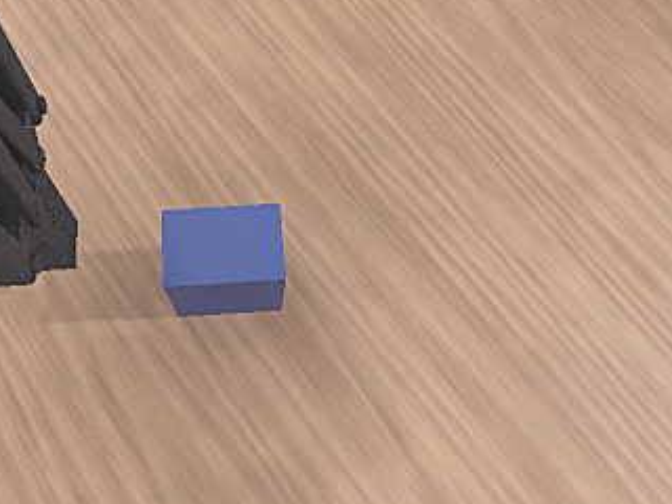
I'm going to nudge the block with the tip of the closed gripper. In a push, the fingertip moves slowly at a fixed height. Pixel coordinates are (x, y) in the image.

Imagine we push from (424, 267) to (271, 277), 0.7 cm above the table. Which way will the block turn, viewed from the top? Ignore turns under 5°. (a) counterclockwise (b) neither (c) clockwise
b
